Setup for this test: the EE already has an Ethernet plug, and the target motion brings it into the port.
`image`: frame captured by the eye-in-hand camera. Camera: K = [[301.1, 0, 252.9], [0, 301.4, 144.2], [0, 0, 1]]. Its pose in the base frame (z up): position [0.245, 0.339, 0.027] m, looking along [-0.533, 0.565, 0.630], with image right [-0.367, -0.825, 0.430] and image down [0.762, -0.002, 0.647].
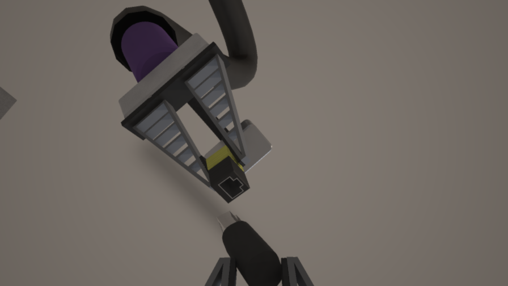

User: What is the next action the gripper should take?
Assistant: Swing the Ethernet plug's rear end 13.1 degrees to the left and 14.9 degrees further from the camera, pivoting on its tip. Twist it 21.3 degrees anticlockwise, as seen from its rear end. Move the Ethernet plug 6.3 mm to the right and 1.9 mm nearer to the camera. Then slide it straight in.
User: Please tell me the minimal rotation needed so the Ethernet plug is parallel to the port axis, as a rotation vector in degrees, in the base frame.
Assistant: [-4, -8, 17]
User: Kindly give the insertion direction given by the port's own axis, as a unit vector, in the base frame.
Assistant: [-0.73, 0.67, 0.14]
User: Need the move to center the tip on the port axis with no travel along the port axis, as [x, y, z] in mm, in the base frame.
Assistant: [-4.4, -4.9, 0.3]
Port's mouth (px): (231, 187)
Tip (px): (226, 224)
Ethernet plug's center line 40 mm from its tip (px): (263, 271)
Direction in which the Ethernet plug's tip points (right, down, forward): [-0.40, -0.17, 0.90]
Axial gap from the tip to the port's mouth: 23.5 mm
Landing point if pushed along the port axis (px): (220, 193)
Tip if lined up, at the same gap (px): (239, 217)
